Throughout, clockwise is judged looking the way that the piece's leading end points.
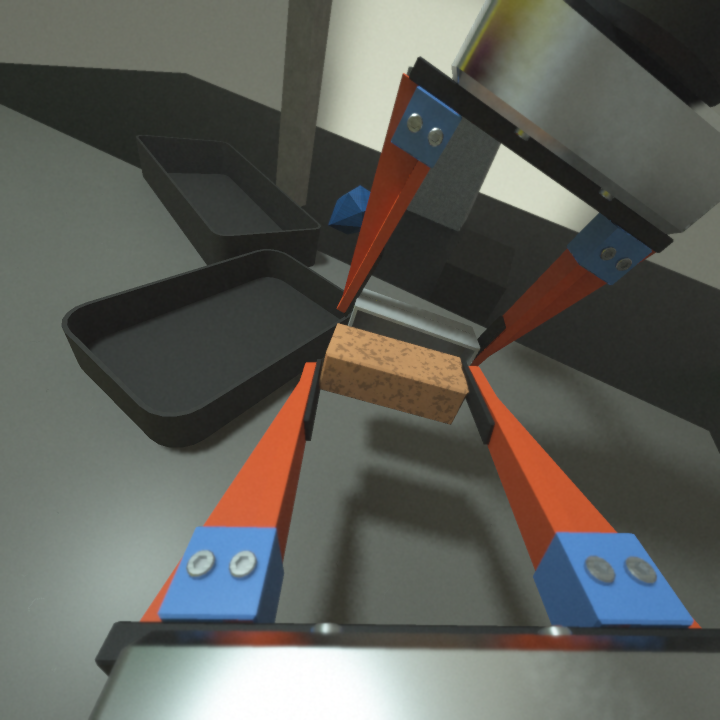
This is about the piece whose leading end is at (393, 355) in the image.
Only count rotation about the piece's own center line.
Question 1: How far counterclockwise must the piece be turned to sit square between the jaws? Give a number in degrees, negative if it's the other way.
13

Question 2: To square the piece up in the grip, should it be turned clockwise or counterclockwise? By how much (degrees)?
counterclockwise, 13°
